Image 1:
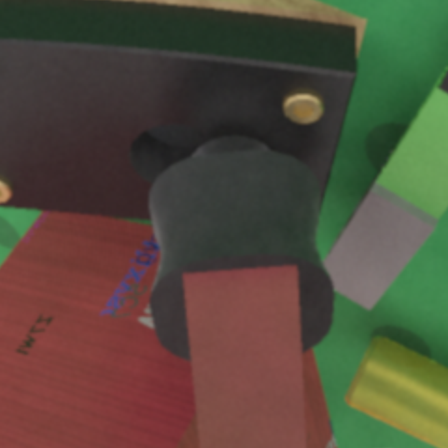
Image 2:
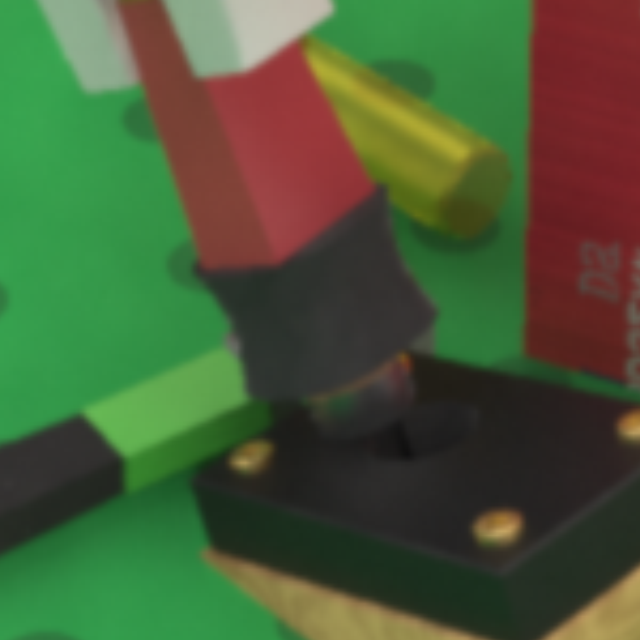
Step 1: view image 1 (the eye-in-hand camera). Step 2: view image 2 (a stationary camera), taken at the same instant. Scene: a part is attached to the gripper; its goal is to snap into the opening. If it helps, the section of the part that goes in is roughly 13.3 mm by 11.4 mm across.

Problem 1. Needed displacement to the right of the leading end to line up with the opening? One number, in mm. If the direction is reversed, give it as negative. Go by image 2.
+5.2

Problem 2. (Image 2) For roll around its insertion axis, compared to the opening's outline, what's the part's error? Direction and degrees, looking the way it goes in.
Counterclockwise 8°

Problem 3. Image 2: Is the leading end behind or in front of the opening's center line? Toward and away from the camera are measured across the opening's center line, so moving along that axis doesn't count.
Behind

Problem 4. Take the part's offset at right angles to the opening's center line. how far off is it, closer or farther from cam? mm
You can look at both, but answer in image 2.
farther, 5.0 mm

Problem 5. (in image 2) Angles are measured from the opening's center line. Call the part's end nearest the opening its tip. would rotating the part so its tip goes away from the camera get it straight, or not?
yes

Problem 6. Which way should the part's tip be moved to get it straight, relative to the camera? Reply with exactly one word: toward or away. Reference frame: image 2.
away

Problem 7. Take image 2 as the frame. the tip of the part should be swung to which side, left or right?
left
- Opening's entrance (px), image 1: (178, 158)
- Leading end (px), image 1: (232, 165)
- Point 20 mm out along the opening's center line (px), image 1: (159, 283)
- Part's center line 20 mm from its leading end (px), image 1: (241, 290)
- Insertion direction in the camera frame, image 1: [0.07, -0.88, 0.46]
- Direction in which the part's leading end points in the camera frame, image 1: [-0.06, -0.87, 0.48]
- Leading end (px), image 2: (368, 415)
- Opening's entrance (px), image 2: (422, 430)
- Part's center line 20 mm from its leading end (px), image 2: (300, 255)
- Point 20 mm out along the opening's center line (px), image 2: (373, 268)
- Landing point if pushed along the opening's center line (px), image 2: (371, 425)
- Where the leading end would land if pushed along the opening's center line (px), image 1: (232, 158)

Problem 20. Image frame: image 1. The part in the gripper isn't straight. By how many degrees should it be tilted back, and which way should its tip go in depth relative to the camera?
2°, tip toward the camera

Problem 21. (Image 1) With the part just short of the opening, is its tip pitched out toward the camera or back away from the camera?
Back away from the camera
